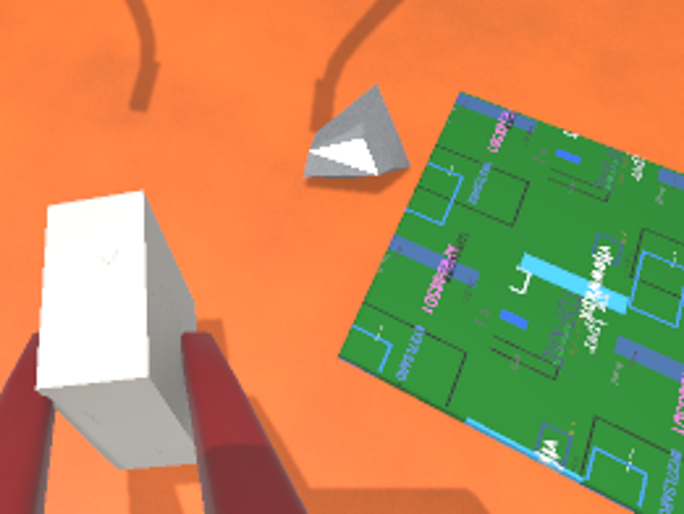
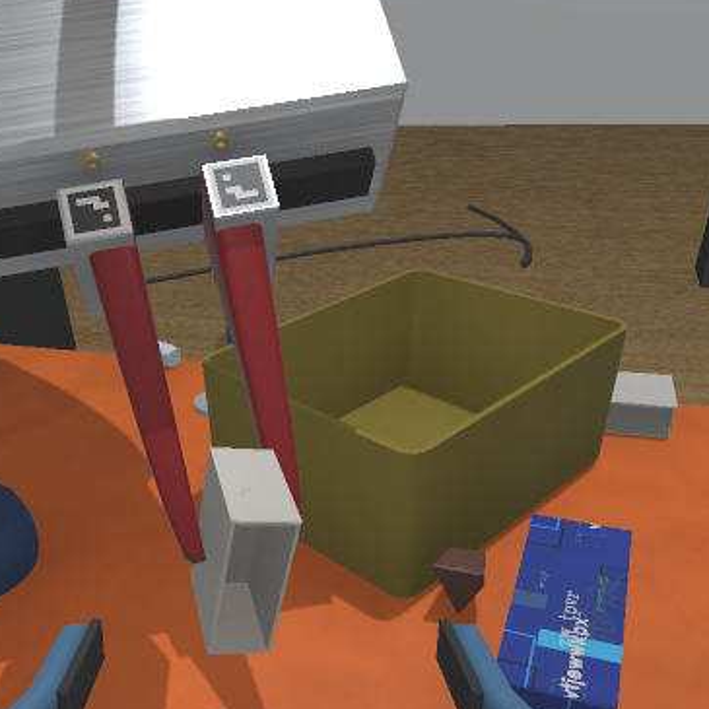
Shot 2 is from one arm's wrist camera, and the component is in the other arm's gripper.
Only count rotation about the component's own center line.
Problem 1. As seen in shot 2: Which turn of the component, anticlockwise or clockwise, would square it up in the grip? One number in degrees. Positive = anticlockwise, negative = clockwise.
16.2
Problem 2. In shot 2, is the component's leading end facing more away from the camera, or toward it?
toward
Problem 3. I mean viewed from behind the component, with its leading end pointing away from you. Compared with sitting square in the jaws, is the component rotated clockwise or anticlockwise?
anticlockwise
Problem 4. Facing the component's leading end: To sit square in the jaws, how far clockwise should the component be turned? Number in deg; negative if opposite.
-16.2
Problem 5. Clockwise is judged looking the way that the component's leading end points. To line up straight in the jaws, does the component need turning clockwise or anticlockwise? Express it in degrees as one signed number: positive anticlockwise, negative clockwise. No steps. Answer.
-16.2
